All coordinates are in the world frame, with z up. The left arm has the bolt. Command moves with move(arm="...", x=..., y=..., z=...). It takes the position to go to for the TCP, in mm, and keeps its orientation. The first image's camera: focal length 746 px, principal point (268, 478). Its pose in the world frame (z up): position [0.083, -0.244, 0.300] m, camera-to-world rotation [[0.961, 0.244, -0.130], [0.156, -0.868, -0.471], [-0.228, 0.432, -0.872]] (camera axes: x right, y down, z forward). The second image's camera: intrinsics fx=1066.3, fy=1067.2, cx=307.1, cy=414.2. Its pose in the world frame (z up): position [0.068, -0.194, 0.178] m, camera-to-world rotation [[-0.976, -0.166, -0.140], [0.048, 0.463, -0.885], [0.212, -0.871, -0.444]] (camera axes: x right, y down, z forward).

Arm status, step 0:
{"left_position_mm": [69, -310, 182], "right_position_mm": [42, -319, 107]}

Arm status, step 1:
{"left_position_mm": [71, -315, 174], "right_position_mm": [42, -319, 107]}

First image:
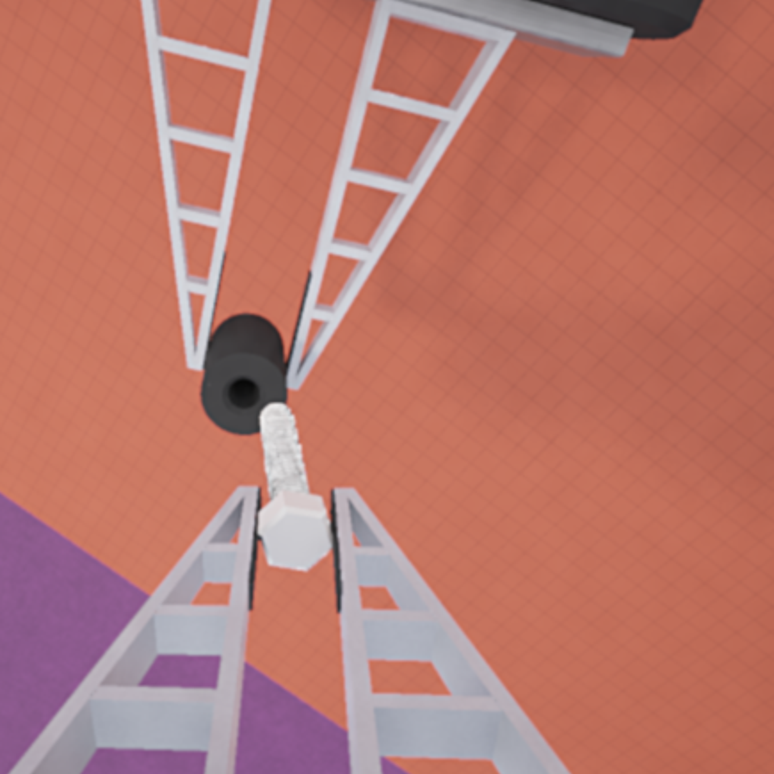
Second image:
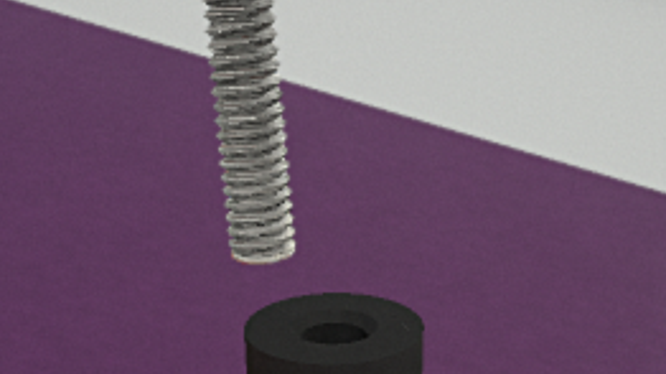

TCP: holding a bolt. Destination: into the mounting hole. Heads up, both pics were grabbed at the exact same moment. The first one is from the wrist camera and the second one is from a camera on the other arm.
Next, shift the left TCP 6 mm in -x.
move(arm="left", x=65, y=-315, z=174)
